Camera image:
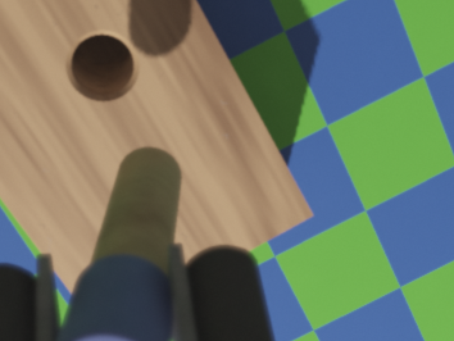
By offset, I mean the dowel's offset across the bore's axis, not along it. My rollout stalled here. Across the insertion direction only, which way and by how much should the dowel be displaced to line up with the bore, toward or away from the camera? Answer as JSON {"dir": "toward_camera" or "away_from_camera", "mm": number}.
{"dir": "toward_camera", "mm": 17.9}
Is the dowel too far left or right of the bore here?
right
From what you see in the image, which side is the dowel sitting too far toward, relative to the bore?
The right
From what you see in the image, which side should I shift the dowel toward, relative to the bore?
The left
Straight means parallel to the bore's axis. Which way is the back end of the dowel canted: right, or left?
It's canted left.
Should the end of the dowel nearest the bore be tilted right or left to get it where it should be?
left
